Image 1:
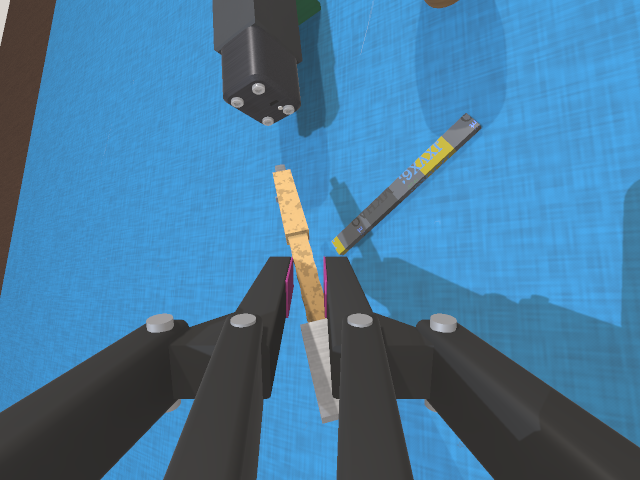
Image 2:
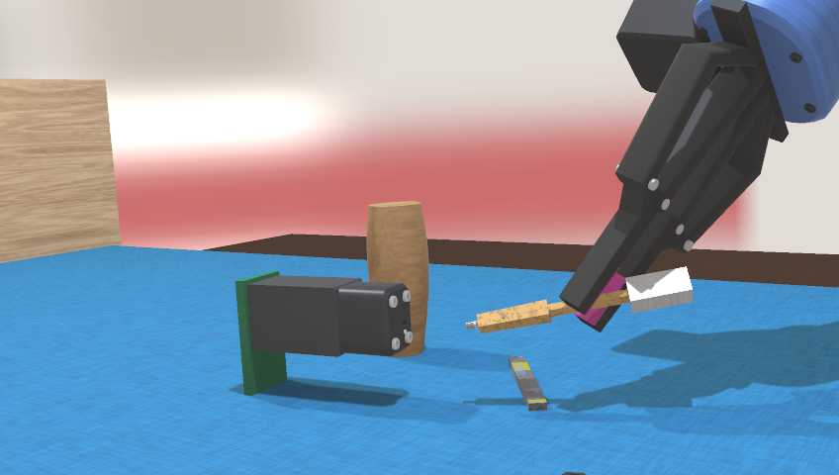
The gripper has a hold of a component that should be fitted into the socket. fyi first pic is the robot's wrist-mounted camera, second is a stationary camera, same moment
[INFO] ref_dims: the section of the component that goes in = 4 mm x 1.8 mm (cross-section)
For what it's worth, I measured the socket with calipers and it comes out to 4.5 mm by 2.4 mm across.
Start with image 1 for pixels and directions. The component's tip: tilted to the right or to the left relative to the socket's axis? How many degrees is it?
7 deg left

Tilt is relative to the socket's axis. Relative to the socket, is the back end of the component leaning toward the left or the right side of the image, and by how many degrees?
Toward the right side, 7 degrees

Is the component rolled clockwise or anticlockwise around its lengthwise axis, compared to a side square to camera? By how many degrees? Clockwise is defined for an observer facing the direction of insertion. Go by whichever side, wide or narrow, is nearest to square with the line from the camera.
Unclear from this view: probably between 12 deg clockwise and 27 deg anticlockwise. A closer look or another angle would help.

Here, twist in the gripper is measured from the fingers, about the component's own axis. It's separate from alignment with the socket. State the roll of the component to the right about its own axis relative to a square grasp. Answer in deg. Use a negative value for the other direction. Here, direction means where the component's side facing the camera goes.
-2

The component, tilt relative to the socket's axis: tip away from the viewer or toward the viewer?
away

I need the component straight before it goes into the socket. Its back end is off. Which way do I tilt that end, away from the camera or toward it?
Away from the camera.

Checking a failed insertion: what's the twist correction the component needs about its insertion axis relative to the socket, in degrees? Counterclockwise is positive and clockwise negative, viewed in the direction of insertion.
37°

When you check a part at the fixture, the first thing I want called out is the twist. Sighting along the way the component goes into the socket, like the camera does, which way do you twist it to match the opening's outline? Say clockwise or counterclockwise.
counterclockwise
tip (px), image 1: (279, 166)
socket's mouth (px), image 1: (274, 103)
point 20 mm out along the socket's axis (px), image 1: (277, 146)
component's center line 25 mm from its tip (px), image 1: (292, 215)
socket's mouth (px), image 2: (404, 322)
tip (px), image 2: (466, 326)
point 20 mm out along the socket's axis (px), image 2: (446, 325)
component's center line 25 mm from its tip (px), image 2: (525, 315)
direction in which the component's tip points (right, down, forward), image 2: [-0.96, 0.20, 0.20]
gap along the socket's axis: 29 mm
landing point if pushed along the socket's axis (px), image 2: (404, 322)
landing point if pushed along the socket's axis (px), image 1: (274, 103)
